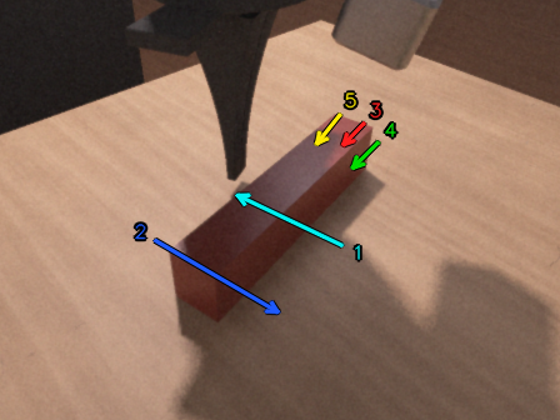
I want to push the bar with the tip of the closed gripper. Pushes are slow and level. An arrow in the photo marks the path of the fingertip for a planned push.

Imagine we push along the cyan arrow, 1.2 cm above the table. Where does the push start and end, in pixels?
From (341, 245) to (237, 195)

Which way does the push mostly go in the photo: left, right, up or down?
left

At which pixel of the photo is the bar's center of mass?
(285, 201)

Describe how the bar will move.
It slides, and turns clockwise by about 30° (seen from above).
